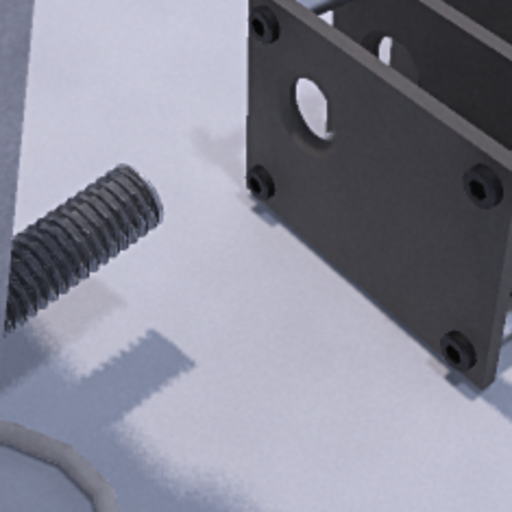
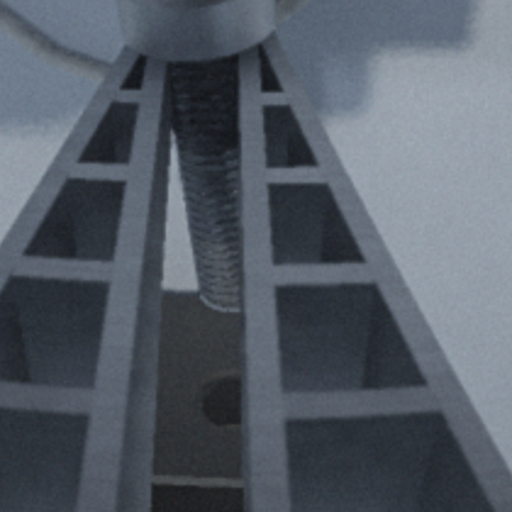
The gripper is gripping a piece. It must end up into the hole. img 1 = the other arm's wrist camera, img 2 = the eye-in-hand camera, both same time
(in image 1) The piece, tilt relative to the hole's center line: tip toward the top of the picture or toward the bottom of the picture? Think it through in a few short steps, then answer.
Tip at (141, 193)
20 mm back along its center line: (38, 265)
If it were straight, that would be at (28, 249)
The difference has a component of 18.9 px toward the bottom of the picture
At about 6.69 px/mm, that's 18.9 / 6.69 = 2.8 mm
Its rear end leans asin(2.8 / 20) = 8° that way, so its tip points toward the top of the picture
Final answer: Up
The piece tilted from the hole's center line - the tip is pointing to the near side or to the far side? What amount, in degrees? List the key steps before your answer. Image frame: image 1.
If it were straight, the piece would be seen about 67° from end-on
It's seen about 66° from end-on
Its rear end leans 67 - 66 = 1° to the near side, so its tip points to the far side
Final answer: 1 degree to the far side
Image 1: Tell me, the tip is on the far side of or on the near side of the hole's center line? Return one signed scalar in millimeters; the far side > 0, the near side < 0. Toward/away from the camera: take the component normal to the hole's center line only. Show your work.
Image 1: tip at (141, 193), hole at (305, 114)
Image 2: tip at (233, 290), hole at (234, 400)
Let g be the gap along the axis, d the offset away from image 1's camera, and s the offset downward in image 1
s ≈ -0.5 mm
In image 1 it looks 28.8 mm out along the axis: 0.86 g + 0.52 d = 28.8
In image 2 it looks -0.2 mm across the axis (right is positive): 0.69 d - 0.72 s = -0.2
Solving: g = 34.0 mm, d = -0.8 mm
Final answer: -0.8
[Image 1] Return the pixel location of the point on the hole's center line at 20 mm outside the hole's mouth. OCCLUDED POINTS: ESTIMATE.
(212, 161)
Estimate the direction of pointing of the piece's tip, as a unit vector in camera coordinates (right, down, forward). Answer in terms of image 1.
[0.65, -0.46, 0.60]
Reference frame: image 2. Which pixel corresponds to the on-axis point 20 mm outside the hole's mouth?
(234, 337)
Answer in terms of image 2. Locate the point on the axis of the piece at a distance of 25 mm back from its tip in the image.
(217, 175)
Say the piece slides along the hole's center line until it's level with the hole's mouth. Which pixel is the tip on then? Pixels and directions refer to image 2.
(233, 404)
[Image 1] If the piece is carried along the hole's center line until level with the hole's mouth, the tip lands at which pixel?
(305, 111)
